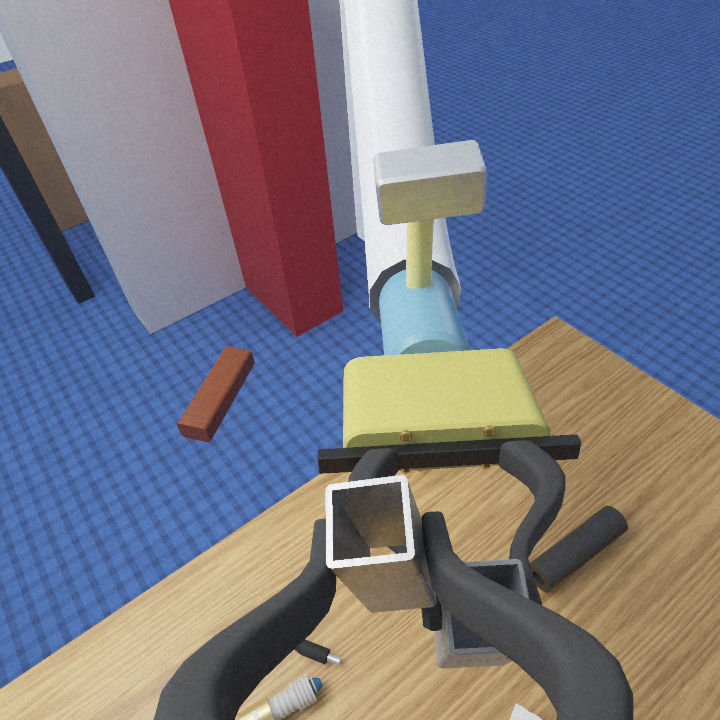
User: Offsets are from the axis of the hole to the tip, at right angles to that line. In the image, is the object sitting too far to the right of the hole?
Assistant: No

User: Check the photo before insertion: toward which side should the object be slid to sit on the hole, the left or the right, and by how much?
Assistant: The right, 25 mm

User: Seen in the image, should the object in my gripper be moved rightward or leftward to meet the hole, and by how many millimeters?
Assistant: Rightward, 25 mm

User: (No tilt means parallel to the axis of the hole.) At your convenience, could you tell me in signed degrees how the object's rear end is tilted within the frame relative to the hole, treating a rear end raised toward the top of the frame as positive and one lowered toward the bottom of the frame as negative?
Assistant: +3°

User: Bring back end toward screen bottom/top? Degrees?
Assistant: Toward screen bottom, 3°

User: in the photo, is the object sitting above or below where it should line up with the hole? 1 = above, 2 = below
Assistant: 1

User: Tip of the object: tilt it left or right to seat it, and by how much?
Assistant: Left by 9°
